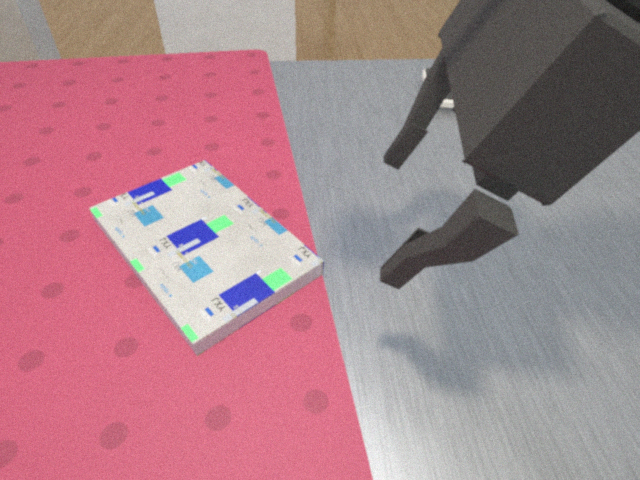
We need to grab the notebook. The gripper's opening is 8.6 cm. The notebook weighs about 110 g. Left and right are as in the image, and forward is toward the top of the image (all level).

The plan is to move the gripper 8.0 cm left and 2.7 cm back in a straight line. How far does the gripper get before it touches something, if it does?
All the way
